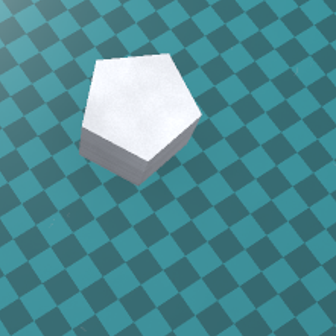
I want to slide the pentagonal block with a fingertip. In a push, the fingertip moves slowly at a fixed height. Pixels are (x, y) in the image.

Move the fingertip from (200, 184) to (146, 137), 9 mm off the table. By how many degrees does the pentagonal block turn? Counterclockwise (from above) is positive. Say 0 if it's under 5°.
0
